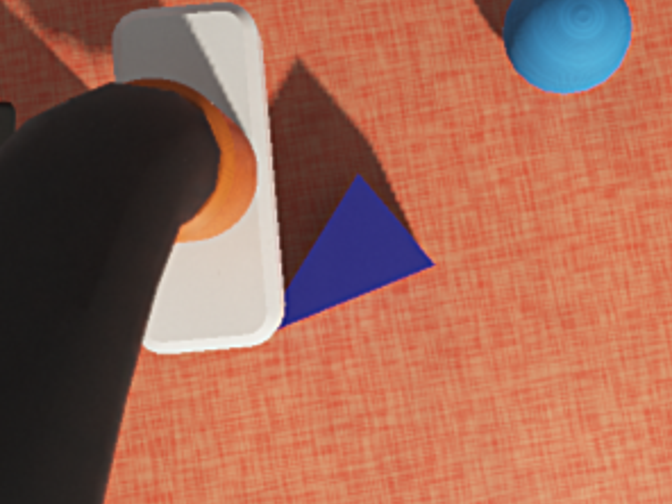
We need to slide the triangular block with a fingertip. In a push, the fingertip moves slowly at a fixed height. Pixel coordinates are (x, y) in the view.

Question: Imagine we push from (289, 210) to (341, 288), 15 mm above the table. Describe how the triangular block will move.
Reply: It slides, and turns counterclockwise by about 40° (seen from above).
